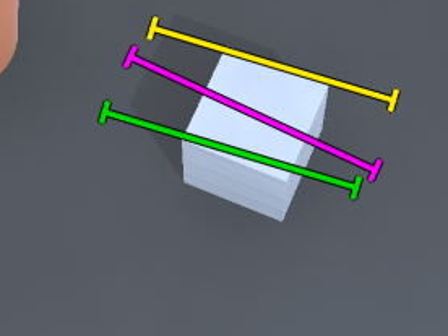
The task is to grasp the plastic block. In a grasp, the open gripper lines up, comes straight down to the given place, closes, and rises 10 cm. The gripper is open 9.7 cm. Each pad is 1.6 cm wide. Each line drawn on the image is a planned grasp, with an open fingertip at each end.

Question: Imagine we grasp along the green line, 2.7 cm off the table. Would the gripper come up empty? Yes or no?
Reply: No
